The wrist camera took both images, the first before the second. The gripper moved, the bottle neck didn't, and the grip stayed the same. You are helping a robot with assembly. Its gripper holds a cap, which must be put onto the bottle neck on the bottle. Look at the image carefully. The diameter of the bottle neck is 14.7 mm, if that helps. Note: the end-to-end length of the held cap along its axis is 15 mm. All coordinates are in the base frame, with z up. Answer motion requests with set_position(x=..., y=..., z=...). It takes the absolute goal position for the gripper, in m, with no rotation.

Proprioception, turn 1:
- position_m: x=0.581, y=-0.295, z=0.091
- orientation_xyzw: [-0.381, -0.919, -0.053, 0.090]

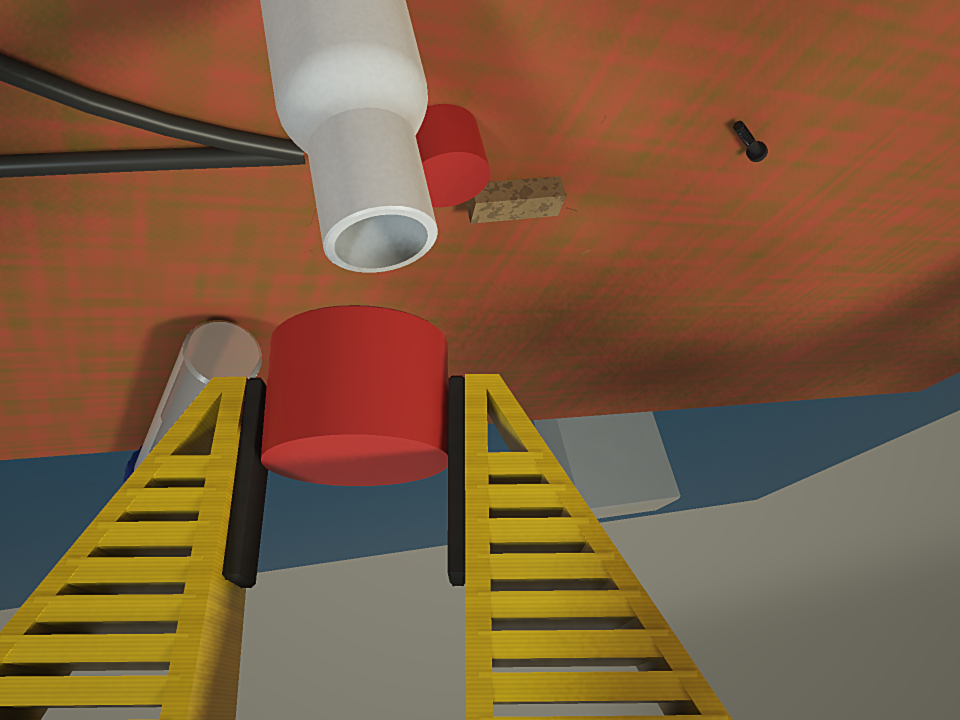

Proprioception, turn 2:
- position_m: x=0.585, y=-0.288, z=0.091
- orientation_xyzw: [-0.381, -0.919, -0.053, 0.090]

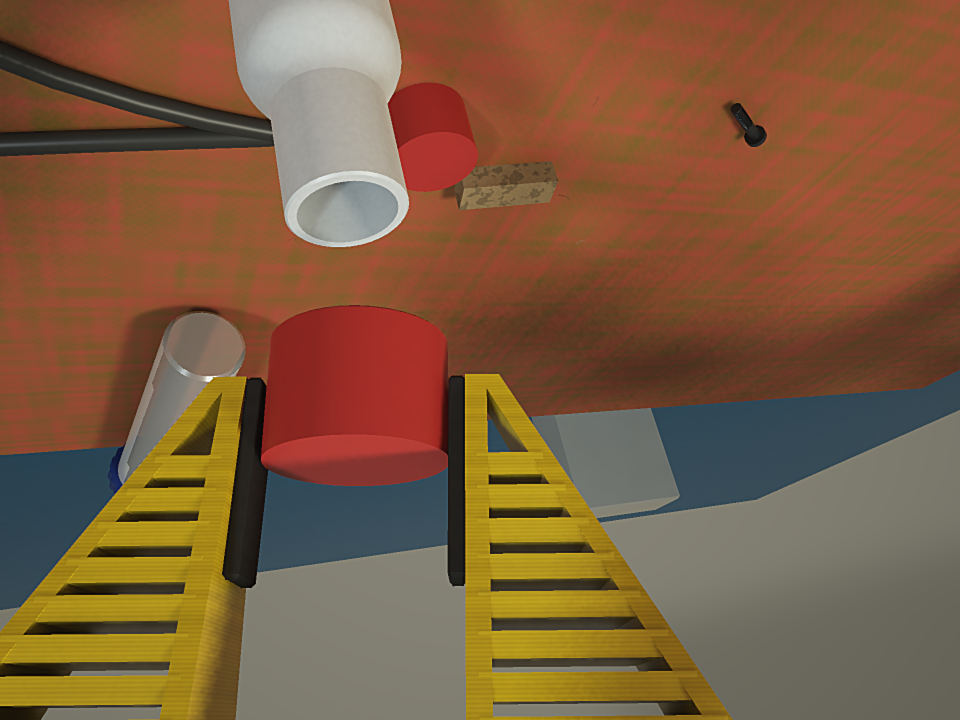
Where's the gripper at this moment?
x=0.585, y=-0.288, z=0.091
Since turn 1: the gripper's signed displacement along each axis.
x=0.004, y=0.007, z=0.000
